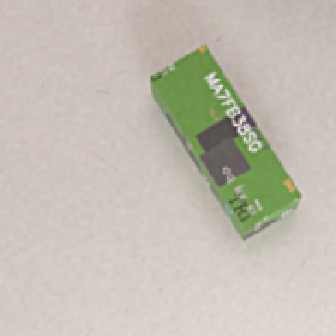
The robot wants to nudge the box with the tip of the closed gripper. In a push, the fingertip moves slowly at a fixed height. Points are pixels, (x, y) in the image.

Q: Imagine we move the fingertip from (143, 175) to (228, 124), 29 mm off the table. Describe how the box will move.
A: It slides, and turns clockwise by about 50° (seen from above).
